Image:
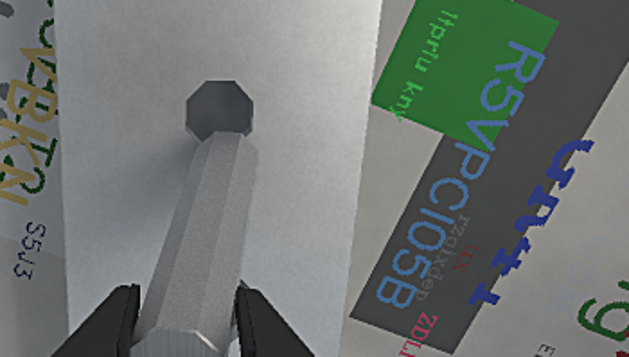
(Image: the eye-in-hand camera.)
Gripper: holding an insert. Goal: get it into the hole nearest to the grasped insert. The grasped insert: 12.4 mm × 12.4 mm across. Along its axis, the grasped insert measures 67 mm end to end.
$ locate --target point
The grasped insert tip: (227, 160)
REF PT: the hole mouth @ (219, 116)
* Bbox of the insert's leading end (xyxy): [196, 130, 258, 189]
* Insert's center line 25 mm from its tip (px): (213, 217)

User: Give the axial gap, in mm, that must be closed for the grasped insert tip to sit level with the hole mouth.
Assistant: Unclear when looking along the axis: roughly 1 to 18 mm. A side view would help.
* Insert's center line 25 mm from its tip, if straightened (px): (233, 188)
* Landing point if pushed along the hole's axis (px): (226, 157)

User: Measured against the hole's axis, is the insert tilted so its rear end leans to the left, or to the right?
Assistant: Left

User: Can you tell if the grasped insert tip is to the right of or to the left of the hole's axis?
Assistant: Right

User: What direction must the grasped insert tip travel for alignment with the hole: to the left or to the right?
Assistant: Left

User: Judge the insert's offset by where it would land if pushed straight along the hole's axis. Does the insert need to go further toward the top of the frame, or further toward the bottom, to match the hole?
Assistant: Further toward the top

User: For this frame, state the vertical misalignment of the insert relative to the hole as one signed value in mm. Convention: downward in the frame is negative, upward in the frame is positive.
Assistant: -8 mm

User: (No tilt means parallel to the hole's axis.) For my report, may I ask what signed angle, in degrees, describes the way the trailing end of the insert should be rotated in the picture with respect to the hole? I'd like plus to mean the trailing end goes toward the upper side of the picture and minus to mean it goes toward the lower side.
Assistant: +12°

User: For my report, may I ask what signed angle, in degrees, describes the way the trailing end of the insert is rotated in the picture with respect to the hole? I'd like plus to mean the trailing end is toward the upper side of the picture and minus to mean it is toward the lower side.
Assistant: -12°
